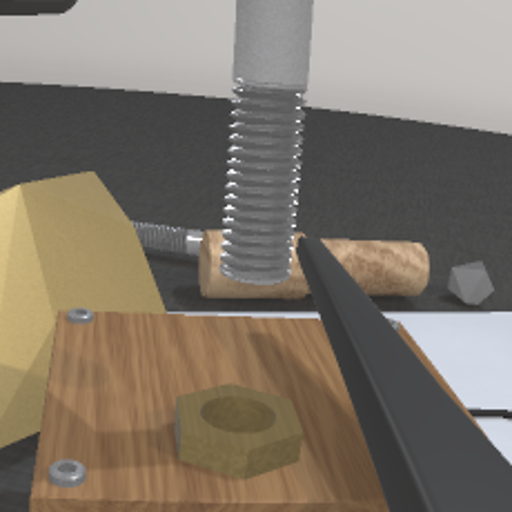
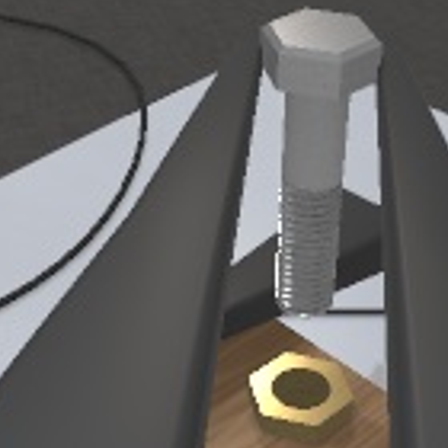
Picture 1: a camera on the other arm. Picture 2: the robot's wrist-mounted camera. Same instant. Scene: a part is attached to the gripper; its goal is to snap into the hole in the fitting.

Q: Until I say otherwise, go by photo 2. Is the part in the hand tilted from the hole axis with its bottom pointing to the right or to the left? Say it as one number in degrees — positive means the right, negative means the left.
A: 0
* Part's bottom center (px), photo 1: (254, 273)
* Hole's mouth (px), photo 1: (238, 414)
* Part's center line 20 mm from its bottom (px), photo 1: (265, 151)
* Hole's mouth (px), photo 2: (301, 388)
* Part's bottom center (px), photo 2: (304, 300)
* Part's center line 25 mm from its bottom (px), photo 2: (310, 199)
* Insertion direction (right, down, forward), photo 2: [-0.07, 0.85, 0.52]
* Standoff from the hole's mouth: 25.4 mm
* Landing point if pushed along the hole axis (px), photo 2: (297, 388)
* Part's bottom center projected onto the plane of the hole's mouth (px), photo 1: (239, 412)
